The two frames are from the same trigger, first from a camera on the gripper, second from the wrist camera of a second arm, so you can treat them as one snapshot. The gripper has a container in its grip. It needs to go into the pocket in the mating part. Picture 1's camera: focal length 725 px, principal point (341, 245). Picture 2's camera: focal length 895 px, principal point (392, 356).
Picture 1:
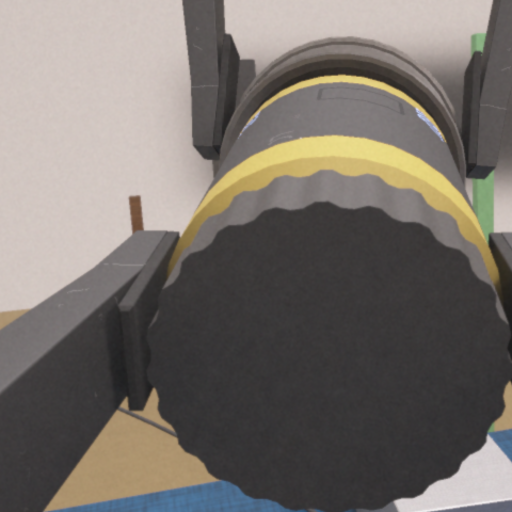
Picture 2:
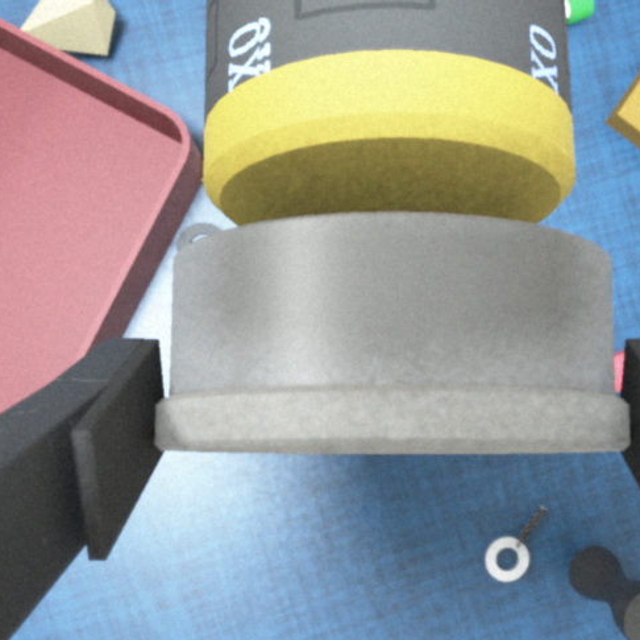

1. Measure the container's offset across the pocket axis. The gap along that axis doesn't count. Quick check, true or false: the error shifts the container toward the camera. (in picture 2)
True
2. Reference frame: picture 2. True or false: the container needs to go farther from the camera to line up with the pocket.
True
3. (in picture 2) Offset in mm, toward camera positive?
0.7 mm
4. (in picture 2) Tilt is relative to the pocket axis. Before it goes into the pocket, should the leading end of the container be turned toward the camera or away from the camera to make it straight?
away
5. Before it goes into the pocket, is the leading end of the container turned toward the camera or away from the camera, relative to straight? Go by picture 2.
toward
